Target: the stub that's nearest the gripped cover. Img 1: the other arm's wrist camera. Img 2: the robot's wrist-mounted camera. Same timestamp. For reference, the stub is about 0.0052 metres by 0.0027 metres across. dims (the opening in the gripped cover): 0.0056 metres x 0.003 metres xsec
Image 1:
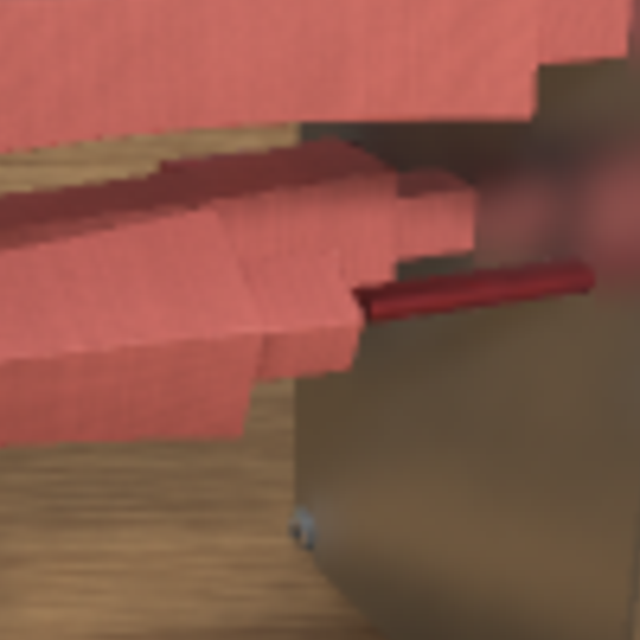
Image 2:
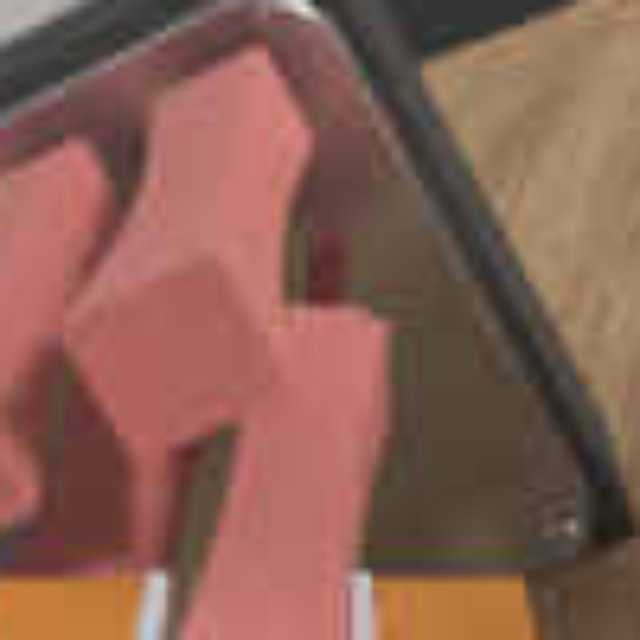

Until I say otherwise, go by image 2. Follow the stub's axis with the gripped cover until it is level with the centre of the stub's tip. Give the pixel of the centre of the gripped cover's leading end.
x=325, y=324

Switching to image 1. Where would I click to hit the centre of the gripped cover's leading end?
x=342, y=309

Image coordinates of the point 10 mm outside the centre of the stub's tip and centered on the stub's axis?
x=262, y=319

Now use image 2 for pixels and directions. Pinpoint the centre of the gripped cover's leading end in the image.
x=325, y=331

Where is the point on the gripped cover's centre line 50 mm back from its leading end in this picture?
x=287, y=568

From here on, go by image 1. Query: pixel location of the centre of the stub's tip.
x=359, y=305

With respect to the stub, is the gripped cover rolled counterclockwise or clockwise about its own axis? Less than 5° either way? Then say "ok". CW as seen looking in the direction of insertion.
Clockwise

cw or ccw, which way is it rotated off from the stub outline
cw

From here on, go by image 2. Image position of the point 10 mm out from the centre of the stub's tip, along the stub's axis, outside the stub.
x=322, y=359

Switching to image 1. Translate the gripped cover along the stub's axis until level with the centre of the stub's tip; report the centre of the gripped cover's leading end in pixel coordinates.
x=360, y=307

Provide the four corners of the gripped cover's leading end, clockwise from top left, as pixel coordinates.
x=333, y=247, x=365, y=320, x=350, y=371, x=319, y=300

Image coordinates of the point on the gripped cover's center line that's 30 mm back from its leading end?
x=30, y=347

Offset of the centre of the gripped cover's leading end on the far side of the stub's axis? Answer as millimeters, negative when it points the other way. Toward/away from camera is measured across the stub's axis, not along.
0

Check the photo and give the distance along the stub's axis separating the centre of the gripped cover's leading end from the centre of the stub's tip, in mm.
2 mm

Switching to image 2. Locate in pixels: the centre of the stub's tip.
x=324, y=324
